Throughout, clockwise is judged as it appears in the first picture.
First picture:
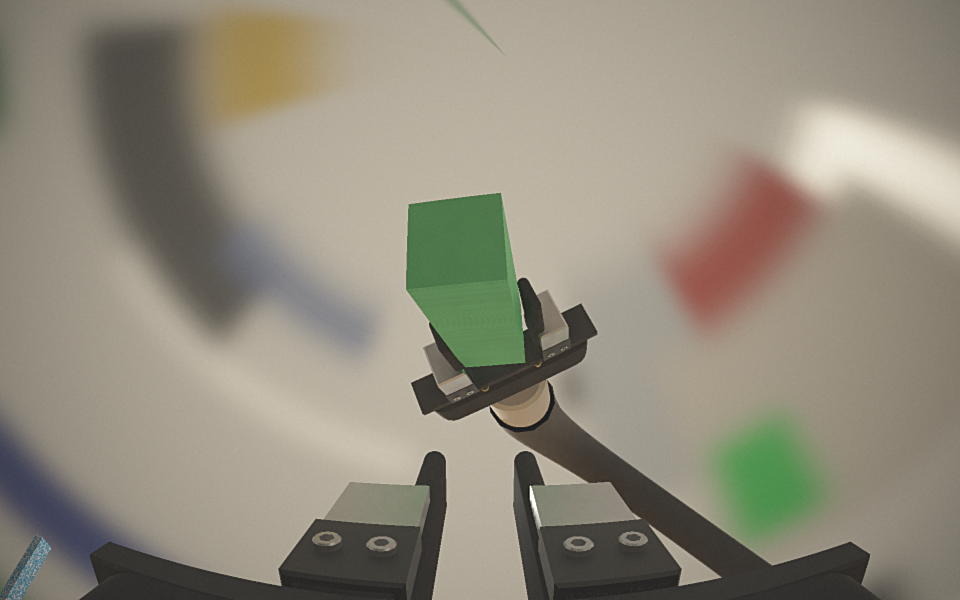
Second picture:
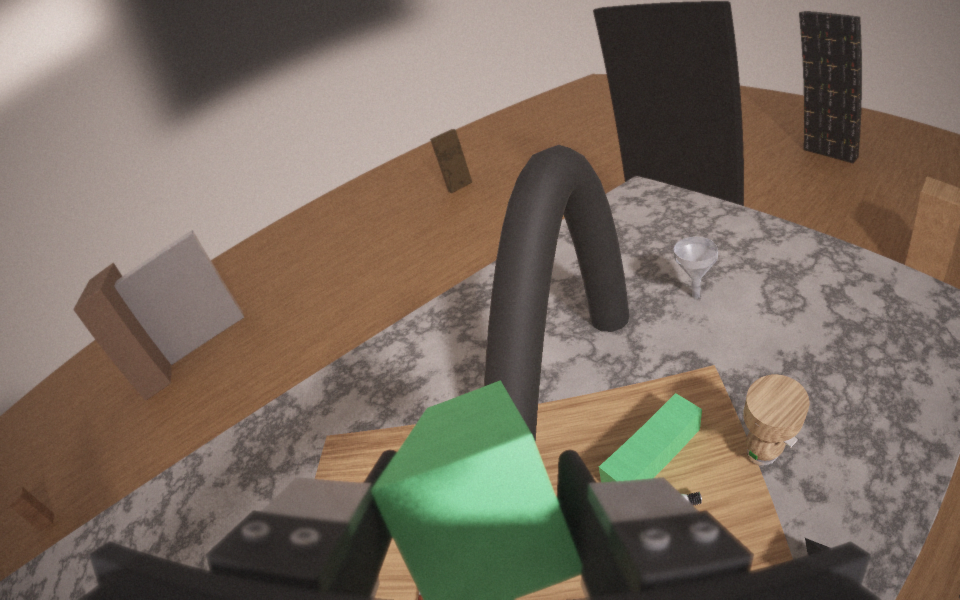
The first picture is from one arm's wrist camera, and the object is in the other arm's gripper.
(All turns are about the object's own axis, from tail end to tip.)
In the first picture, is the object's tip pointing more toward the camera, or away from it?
toward
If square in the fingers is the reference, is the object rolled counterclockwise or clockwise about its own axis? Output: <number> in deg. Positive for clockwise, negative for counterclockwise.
21.0
